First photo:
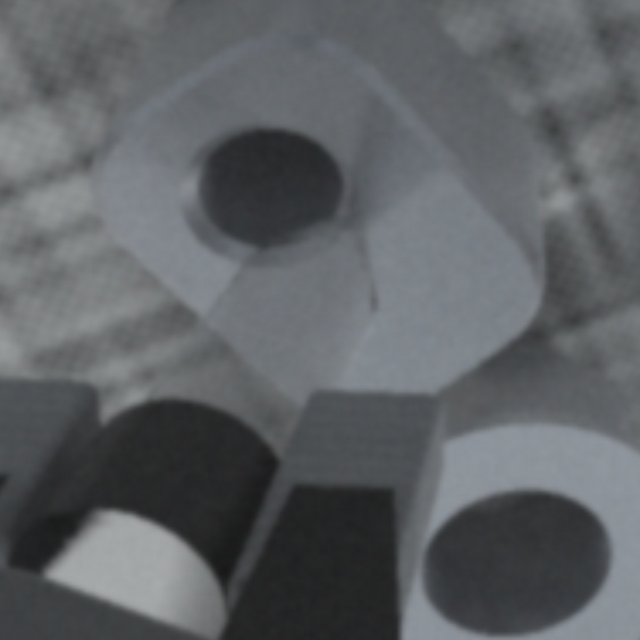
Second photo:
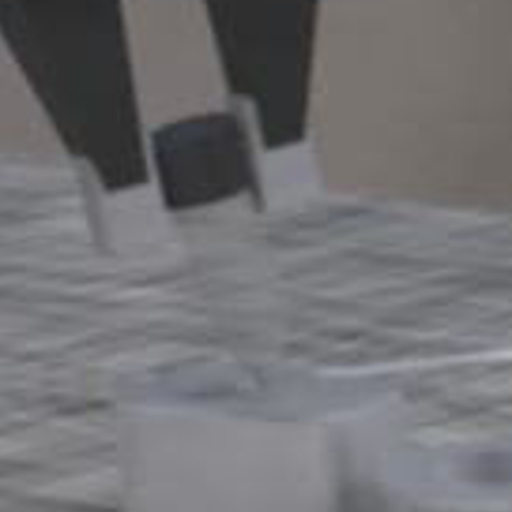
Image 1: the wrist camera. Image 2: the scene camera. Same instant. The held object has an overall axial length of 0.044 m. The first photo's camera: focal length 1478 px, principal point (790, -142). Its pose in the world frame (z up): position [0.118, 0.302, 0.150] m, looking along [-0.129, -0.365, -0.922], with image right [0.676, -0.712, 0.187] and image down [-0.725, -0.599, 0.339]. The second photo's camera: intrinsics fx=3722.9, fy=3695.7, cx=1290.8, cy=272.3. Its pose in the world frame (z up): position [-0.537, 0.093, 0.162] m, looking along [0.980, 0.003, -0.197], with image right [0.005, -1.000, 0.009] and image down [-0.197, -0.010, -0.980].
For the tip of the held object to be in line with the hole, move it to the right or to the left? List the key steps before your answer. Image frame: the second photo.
Leading end at (270, 383), hole at (217, 389)
Gap along the axis ≈ 0.6 mm
Pushed straight in, it lands at (270, 387)
Its miss has a component of 52.6 px to the right
Scale that way ≈ 6.46 px/mm
Offset = 52.6 / 6.46 = 8.1 mm
Final answer: left
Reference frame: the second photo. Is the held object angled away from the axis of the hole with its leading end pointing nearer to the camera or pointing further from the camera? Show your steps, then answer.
If it were straight, the held object would be seen about 77° from end-on
It's seen about 72° from end-on
Its tail end leans 77 - 72 = 5° nearer to the camera, so its leading end points further from the camera
Final answer: further
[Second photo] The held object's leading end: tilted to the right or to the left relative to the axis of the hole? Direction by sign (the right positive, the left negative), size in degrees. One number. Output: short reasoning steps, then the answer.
Leading end at (270, 383)
30 mm back along its center line: (215, 213)
If it were straight, that would be at (261, 201)
The difference has a component of 47.3 px to the left
At about 6.54 px/mm, that's 47.3 / 6.54 = 7.2 mm
Its tail end leans asin(7.2 / 30) = 14° that way, so its leading end points to the right
Final answer: 14
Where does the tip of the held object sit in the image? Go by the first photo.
(353, 226)
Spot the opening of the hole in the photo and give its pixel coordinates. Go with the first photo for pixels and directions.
(269, 196)
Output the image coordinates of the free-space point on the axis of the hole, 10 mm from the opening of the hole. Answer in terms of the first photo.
(253, 259)
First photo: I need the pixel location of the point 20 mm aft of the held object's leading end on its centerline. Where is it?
(266, 362)
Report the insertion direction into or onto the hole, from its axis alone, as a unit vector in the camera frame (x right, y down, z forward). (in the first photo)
[-0.19, -0.34, 0.92]
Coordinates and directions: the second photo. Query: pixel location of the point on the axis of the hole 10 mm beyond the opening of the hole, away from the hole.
(214, 329)
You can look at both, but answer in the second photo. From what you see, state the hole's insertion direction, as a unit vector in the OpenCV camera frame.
[-0.01, 0.98, 0.20]
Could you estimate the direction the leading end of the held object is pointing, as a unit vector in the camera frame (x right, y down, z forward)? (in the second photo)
[0.20, 0.92, 0.35]
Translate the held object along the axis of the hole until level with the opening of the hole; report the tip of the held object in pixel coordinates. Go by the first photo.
(353, 222)
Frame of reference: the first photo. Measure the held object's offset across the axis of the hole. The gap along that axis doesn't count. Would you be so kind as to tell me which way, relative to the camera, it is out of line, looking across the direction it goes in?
Away from the camera
